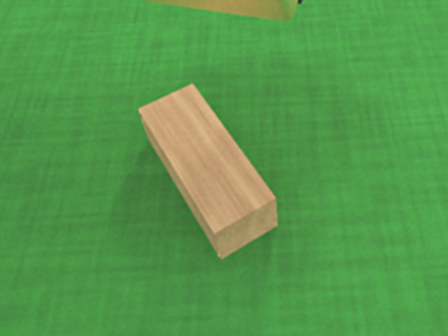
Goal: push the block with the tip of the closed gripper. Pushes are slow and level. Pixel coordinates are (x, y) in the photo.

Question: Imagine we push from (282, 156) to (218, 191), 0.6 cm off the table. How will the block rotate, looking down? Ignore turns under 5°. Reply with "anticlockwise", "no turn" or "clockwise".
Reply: clockwise
